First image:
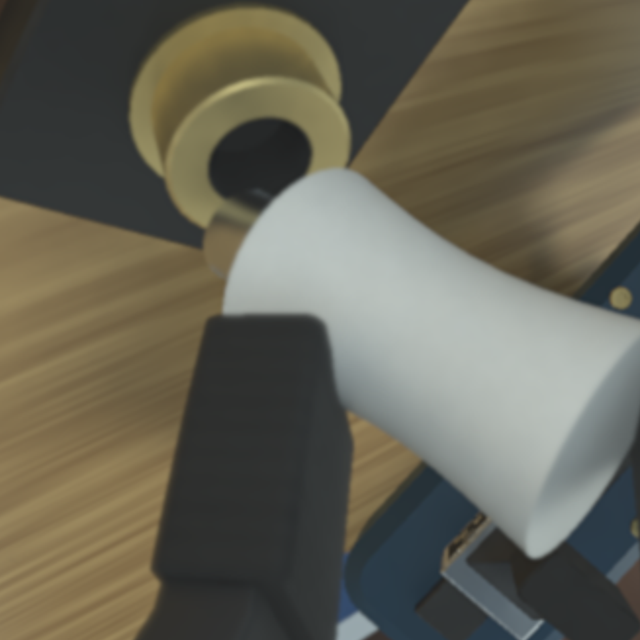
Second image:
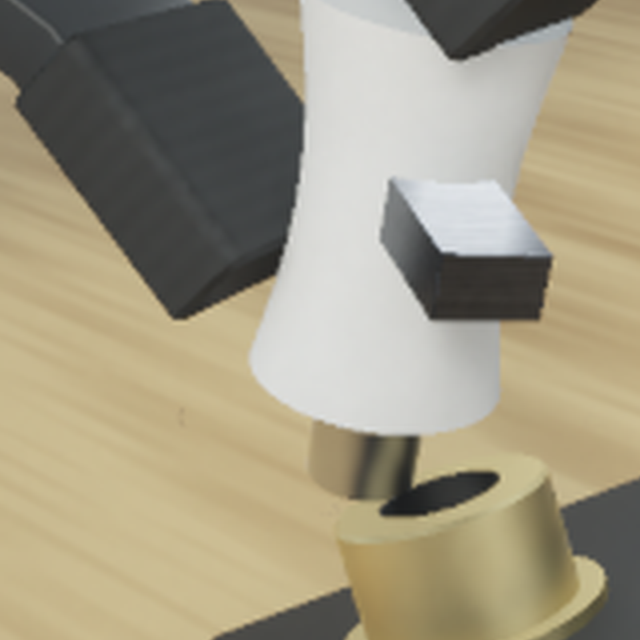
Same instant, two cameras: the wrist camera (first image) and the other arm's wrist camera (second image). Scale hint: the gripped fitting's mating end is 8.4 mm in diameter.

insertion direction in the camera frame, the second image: [0.26, 0.94, 0.22]
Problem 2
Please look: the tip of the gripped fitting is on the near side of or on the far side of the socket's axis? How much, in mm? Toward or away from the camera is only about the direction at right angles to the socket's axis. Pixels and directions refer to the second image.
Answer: near side, 0.7 mm
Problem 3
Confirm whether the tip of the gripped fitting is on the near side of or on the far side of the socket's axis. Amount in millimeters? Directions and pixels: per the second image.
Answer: near side, 0.7 mm
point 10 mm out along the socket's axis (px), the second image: [403, 372]
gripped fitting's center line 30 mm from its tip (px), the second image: [420, 105]
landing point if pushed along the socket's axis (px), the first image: [229, 207]
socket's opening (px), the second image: [439, 493]
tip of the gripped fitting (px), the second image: [360, 474]
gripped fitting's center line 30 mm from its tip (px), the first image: [512, 393]
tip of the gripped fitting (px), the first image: [237, 231]
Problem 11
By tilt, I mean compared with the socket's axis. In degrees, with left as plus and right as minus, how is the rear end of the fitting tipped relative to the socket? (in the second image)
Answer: -23°
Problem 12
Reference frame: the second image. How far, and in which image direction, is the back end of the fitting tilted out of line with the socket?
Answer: 23° to the right
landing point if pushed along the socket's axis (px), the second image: [373, 516]
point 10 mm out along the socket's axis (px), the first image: [289, 232]
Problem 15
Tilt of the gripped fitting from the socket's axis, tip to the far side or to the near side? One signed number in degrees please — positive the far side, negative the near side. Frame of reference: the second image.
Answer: 19
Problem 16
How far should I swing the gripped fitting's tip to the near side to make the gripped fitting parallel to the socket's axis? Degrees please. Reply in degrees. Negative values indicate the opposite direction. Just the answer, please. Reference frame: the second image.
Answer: 19
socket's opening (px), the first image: [260, 163]
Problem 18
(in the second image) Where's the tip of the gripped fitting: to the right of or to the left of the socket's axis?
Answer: left
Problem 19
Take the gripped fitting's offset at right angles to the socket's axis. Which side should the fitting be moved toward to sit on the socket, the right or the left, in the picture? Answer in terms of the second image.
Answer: right
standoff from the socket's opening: 3.5 mm
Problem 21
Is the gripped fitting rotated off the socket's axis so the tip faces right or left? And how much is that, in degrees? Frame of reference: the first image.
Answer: left, 29°
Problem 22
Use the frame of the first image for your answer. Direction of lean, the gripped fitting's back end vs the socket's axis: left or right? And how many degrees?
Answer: right, 29°
